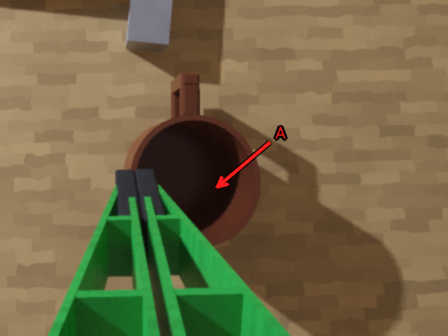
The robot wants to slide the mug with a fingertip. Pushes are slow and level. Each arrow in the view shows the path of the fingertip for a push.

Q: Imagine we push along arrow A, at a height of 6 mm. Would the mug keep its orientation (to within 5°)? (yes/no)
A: no

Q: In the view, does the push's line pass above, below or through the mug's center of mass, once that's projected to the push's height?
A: Below it

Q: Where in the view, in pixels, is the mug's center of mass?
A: [182, 166]

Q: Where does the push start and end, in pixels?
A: From [269, 143] to [217, 186]
